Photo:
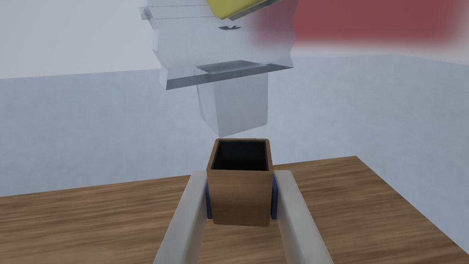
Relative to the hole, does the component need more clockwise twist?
Yes.
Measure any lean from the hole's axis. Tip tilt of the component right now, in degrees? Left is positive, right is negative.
-2°
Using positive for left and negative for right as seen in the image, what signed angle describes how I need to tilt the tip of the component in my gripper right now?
2°
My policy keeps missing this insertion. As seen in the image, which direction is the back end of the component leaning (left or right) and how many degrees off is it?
Left, 2 degrees
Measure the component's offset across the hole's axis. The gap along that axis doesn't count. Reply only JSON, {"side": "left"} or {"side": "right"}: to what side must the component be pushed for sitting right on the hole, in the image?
{"side": "right"}
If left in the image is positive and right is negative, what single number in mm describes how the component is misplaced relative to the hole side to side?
+3.1 mm
